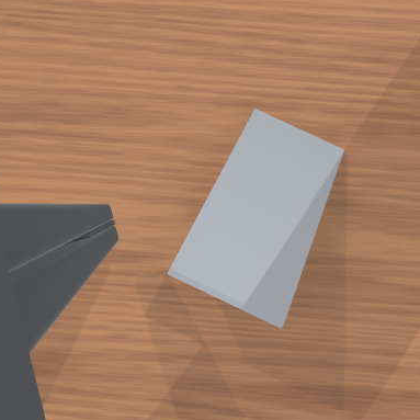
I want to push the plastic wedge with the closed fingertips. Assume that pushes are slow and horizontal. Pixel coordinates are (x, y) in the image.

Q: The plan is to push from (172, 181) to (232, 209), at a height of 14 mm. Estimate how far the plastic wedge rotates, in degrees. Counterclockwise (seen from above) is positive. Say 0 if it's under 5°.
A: 0
